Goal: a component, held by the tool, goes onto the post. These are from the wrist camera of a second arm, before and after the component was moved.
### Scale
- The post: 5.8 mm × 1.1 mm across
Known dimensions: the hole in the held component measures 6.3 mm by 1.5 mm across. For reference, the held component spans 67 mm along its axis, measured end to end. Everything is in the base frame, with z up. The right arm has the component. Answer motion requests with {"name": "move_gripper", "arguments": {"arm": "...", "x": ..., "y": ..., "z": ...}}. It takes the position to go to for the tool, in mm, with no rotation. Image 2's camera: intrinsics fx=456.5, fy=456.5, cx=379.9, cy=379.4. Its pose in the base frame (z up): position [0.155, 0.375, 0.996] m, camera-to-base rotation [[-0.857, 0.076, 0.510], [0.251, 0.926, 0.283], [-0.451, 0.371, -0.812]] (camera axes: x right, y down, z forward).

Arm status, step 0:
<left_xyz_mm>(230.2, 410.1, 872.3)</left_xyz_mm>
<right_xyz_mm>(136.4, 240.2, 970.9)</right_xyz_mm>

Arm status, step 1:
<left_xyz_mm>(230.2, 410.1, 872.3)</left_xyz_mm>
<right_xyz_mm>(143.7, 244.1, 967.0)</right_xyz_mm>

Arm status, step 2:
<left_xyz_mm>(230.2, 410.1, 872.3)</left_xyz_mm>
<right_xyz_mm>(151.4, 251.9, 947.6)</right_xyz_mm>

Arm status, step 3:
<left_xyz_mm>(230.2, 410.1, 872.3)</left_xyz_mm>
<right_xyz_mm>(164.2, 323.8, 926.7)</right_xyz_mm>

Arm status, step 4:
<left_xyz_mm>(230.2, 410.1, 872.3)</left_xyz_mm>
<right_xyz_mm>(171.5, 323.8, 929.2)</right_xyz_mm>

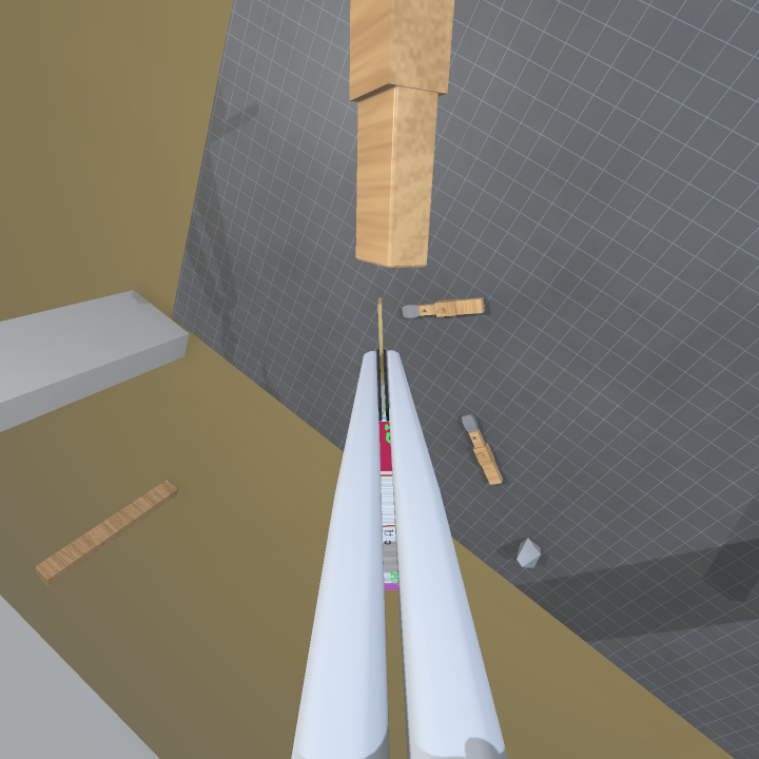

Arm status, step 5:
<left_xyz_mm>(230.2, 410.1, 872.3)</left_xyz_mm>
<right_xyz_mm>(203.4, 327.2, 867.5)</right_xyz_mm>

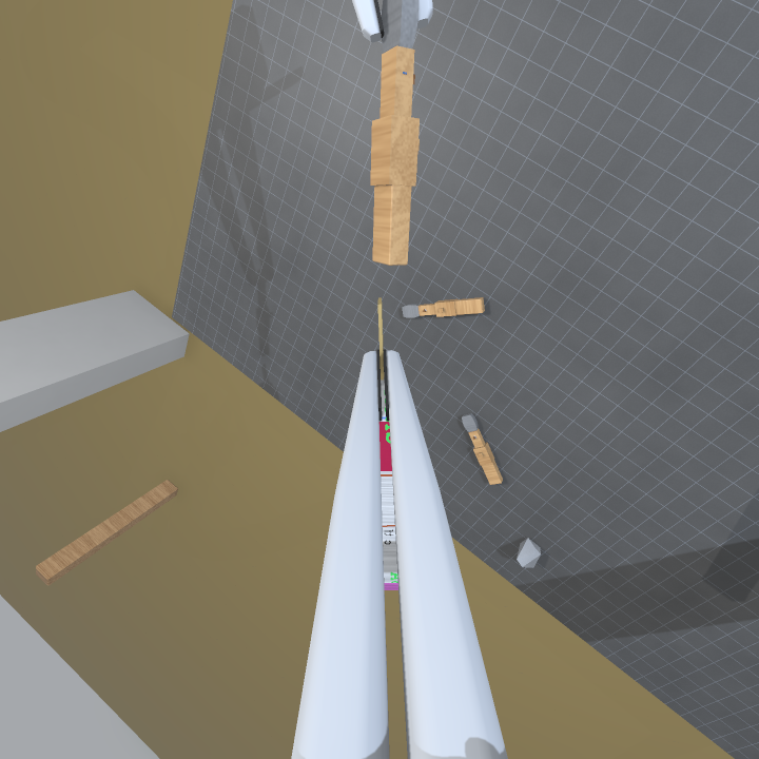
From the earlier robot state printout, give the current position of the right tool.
(203.4, 327.2, 867.5)
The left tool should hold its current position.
{"name": "move_gripper", "arguments": {"arm": "left", "x": 230.2, "y": 410.1, "z": 872.3}}
